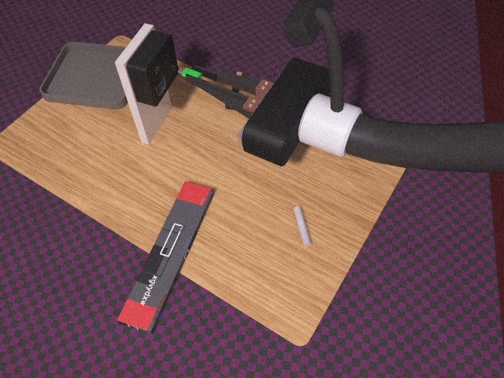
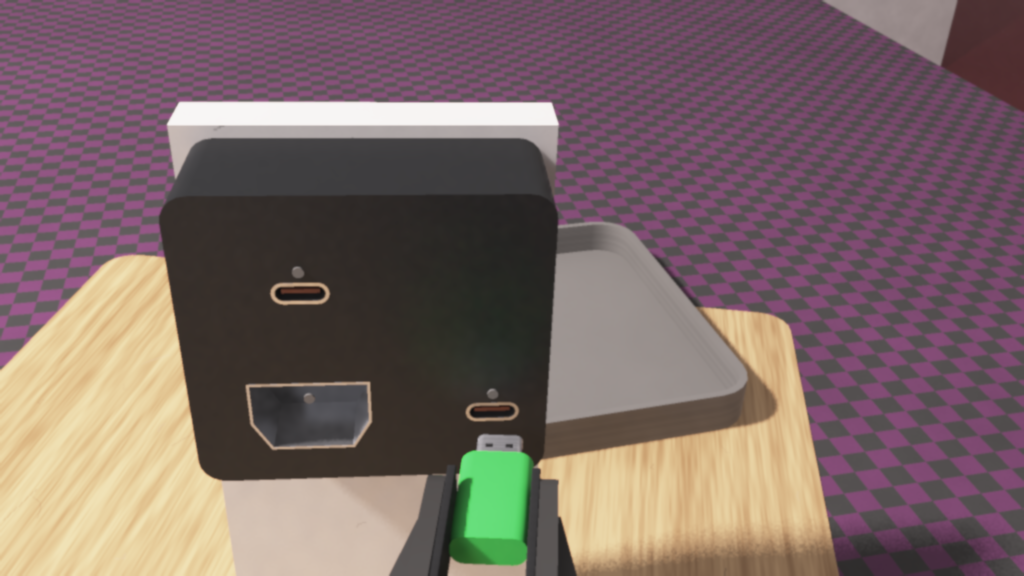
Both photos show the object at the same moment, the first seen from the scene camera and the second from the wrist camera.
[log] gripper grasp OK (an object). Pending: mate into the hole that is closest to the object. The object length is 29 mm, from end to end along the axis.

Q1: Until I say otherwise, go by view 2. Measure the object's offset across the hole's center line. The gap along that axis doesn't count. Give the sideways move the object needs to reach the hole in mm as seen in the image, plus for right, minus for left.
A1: -1 mm
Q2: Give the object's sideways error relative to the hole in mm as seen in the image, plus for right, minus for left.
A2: +1 mm
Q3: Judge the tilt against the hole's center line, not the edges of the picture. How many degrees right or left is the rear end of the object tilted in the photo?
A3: 7.9° left.
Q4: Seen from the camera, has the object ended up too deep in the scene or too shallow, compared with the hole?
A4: Too deep
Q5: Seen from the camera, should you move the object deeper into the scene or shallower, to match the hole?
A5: Shallower
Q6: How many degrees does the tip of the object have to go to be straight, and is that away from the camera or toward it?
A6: 2.0°, toward the camera
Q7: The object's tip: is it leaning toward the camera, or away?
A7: away
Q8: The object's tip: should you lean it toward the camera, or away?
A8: toward
